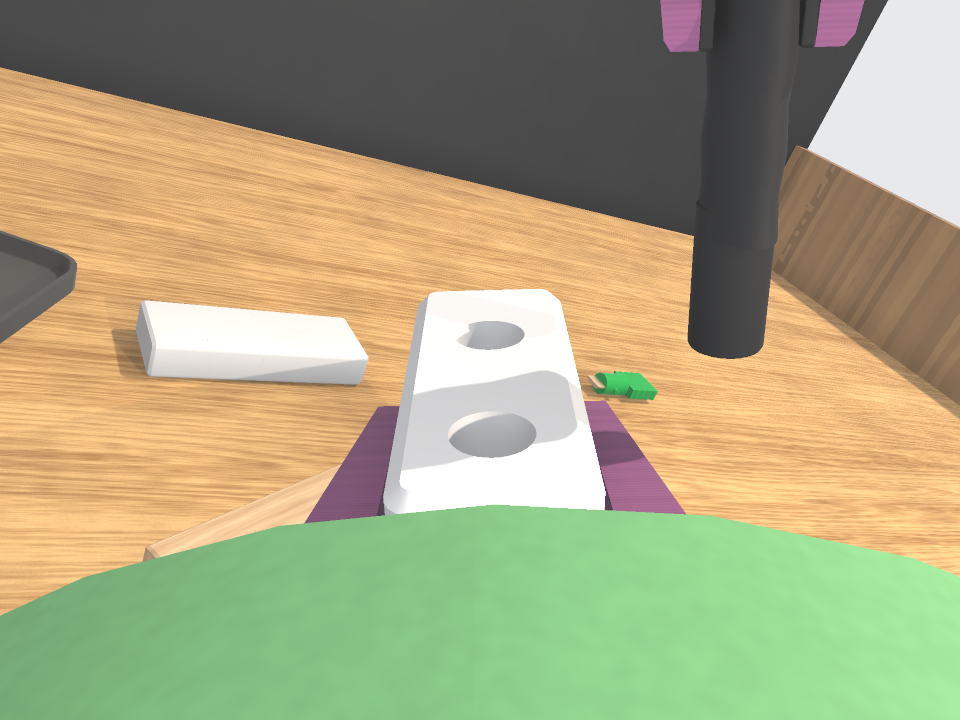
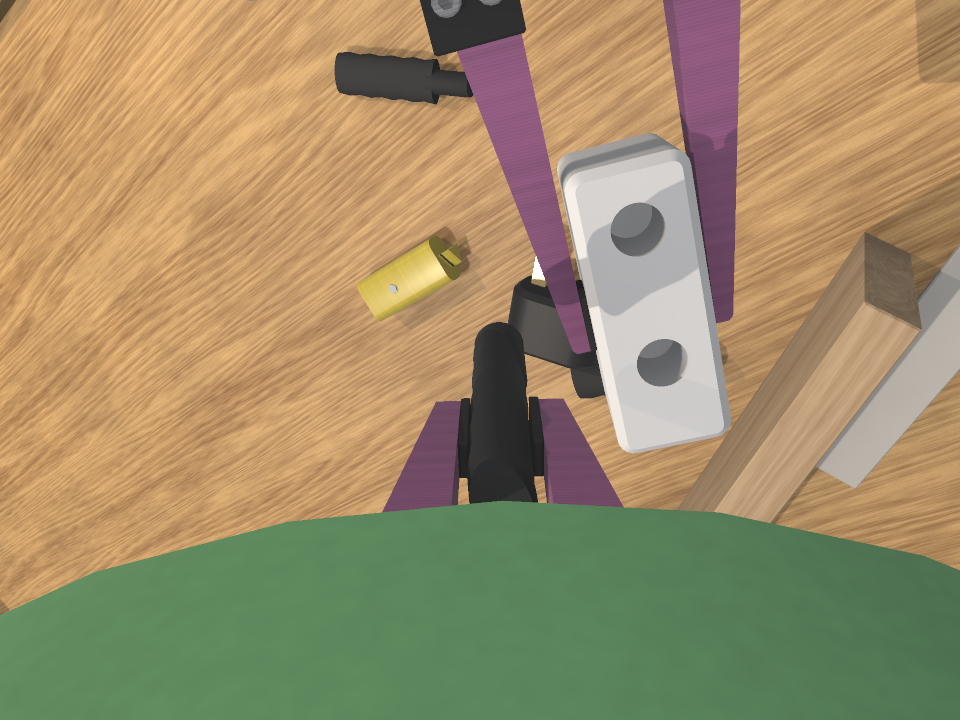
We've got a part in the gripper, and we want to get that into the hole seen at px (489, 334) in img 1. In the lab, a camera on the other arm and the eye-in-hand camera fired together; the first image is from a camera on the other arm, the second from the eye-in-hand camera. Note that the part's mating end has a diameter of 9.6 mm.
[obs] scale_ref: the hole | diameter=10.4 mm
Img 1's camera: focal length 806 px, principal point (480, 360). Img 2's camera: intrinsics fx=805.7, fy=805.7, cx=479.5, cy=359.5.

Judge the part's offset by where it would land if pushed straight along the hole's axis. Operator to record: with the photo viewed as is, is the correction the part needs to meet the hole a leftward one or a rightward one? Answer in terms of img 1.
Leftward

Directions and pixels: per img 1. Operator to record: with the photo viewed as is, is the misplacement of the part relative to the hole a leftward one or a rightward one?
Rightward

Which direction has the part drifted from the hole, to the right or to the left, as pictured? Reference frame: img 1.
It has drifted to the right.

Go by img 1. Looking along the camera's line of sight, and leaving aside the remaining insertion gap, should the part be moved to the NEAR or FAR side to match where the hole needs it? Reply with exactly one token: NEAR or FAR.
FAR
